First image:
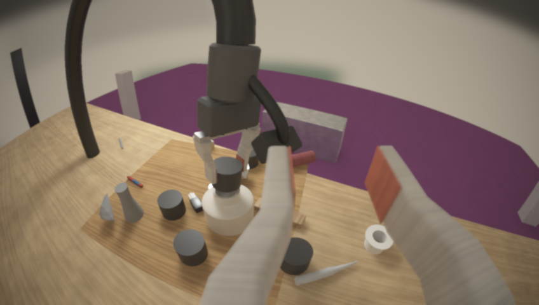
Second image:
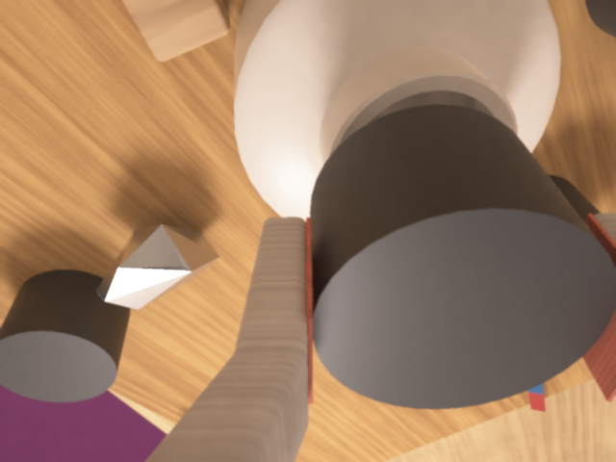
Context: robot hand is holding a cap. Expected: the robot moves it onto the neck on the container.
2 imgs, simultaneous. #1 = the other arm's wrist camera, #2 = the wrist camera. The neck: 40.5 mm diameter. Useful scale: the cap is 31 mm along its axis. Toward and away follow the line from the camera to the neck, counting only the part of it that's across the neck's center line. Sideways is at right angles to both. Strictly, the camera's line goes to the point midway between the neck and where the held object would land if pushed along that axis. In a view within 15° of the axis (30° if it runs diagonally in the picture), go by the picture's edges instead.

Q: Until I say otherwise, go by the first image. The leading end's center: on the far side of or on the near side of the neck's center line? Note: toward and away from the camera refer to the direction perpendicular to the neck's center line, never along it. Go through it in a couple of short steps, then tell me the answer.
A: The first image: leading end at (226, 182), neck at (226, 189)
The second image: leading end at (419, 208), neck at (423, 166)
Let g be the gap along the axis, d the offset away from the first image's camera, and s the offset to the right in the first image
s ≈ 1.0 mm
In the first image it looks 10.1 mm out along the axis: 0.73 g + 0.68 d = 10.1
In the second image it looks -4.6 mm across the axis (right is positive): -0.89 d - 0.46 s = -4.6
Solving: g = 9.5 mm, d = 4.7 mm
Final answer: far side

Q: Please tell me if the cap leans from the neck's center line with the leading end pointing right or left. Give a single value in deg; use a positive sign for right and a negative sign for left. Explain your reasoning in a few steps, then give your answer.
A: Leading end at (226, 182)
30 mm back along its center line: (226, 165)
If it were straight, that would be at (224, 165)
The difference has a component of 2.3 px right
At about 0.73 px/mm, that's 2.3 / 0.73 = 3.2 mm
Its rear end leans asin(3.2 / 30) = 6° that way, so its leading end points left
Final answer: -6

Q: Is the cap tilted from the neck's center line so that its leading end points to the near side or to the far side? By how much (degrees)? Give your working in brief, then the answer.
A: If it were straight, the cap would be seen about 49° from end-on
It's seen about 51° from end-on
Its rear end leans 51 - 49 = 2° to the far side, so its leading end points to the near side
Final answer: 2 deg to the near side
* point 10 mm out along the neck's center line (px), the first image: (225, 184)
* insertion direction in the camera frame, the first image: [-0.04, 0.83, 0.56]
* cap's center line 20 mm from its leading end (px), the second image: (442, 278)
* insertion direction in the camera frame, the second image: [-0.11, -0.63, 0.77]
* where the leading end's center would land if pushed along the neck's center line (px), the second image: (406, 182)
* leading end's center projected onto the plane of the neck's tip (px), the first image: (226, 187)

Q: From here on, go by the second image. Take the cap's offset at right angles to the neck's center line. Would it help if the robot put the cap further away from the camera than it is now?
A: No

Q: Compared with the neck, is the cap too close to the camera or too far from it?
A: Too far

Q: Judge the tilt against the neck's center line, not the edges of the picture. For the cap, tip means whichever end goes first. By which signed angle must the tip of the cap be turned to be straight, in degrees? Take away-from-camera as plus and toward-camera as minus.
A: -4°
